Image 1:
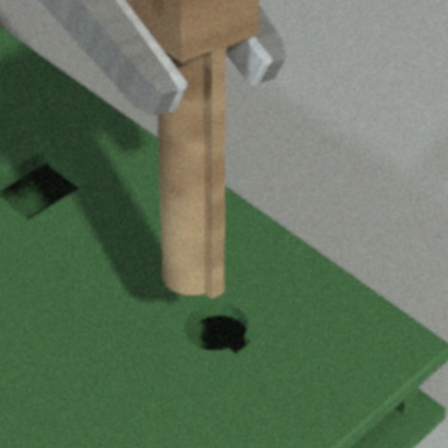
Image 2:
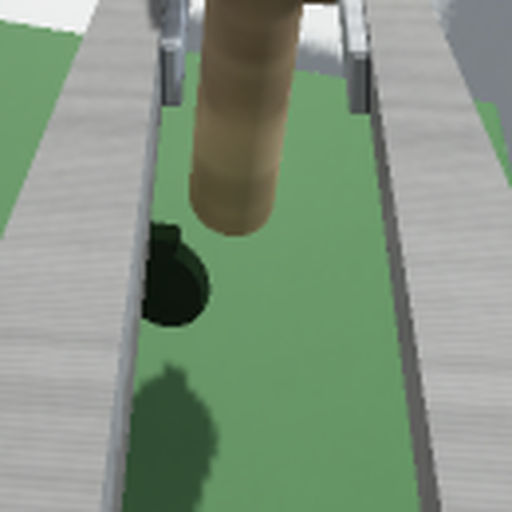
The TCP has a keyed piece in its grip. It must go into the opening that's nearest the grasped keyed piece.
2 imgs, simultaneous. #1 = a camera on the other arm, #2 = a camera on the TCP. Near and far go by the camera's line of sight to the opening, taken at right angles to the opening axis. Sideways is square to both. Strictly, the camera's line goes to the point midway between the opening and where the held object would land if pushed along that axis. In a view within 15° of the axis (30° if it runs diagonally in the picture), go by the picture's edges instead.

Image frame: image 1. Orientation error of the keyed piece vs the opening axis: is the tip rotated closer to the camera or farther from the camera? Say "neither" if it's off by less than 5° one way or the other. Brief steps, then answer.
If it were straight, the keyed piece would be seen about 42° from end-on
It's seen about 51° from end-on
Its upper end leans 51 - 42 = 9° farther from the camera, so its tip points closer to the camera
So: Closer
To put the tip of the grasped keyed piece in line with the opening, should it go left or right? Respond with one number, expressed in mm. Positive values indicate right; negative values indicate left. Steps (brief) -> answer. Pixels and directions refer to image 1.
Tip at (192, 276), opening at (216, 326)
Gap along the axis ≈ 12.7 mm
Pushed straight in, it lands at (202, 341)
Its miss has a component of 16.4 px left
Scale that way ≈ 7.73 px/mm
Offset = 16.4 / 7.73 = 2.1 mm
So: 2.1
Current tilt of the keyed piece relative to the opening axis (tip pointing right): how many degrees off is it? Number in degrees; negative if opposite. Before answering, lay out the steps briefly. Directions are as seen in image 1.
Tip at (192, 276)
30 mm back along its center line: (189, 53)
If it were straight, that would be at (164, 79)
The difference has a component of 28.4 px right
At about 9.74 px/mm, that's 28.4 / 9.74 = 2.9 mm
Its upper end leans asin(2.9 / 30) = 6° that way, so its tip points left
So: -6
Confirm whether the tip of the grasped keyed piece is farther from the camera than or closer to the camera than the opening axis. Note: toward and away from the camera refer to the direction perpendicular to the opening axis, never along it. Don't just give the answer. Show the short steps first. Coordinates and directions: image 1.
Image 1: tip at (192, 276), opening at (216, 326)
Image 2: tip at (231, 194), opening at (164, 280)
Let g be the gap along the axis, d the offset away from image 1's camera, and s the offset to the right in image 1
s ≈ -2.1 mm
In image 1 it looks 6.4 mm out along the axis: 0.64 g + 0.77 d + 0.01 s = 6.4
In image 2 it looks 8.1 mm out along the axis: 0.54 g - 0.8 d + 0.25 s = 8.1
Solving: g = 12.7 mm, d = -2.2 mm
So: Closer
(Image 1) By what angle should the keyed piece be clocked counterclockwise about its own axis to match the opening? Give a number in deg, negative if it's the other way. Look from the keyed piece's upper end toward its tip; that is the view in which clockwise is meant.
2
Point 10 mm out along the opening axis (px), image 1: (210, 275)
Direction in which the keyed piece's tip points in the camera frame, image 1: [-0.09, 0.76, 0.64]
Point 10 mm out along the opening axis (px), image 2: (189, 213)
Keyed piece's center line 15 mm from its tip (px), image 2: (244, 88)
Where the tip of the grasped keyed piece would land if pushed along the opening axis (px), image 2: (198, 279)
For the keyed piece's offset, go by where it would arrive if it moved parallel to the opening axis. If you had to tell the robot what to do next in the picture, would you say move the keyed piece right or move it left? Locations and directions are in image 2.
I'd say move it left.
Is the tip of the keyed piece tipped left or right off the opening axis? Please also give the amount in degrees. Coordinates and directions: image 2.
8° right
